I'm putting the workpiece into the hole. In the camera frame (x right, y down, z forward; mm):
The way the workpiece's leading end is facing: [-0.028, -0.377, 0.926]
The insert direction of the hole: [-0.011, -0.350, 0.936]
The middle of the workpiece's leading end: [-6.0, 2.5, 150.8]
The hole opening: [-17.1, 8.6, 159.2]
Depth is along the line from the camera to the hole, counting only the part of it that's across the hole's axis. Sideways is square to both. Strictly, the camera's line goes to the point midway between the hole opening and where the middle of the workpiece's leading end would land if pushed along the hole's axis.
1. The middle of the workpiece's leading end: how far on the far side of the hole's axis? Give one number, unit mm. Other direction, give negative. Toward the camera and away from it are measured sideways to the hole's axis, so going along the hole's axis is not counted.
-10.3
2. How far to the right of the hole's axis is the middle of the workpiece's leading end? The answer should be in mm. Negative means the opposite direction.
9.5
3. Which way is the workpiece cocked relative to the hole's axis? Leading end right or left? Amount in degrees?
1° left
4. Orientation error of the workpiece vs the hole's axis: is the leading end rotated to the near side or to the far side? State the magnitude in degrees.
1° to the near side
